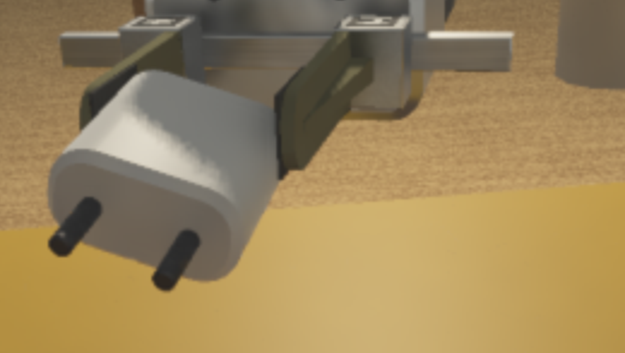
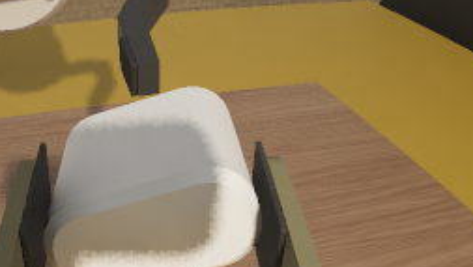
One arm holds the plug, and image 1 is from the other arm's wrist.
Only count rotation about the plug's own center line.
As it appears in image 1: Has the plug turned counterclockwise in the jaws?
no

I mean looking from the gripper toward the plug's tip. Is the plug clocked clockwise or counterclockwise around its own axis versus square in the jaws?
counterclockwise

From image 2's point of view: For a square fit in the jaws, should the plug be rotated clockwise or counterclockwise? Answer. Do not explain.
clockwise
